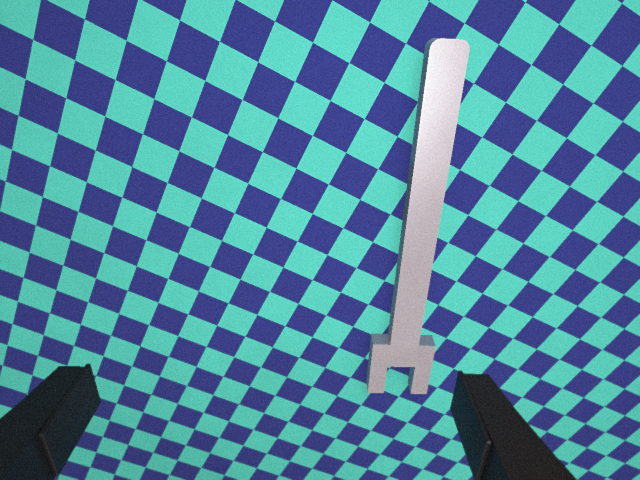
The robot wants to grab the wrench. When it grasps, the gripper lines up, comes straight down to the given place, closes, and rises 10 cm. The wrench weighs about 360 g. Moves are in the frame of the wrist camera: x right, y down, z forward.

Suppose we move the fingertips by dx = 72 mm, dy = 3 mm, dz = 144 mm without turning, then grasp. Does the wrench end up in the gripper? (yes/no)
yes
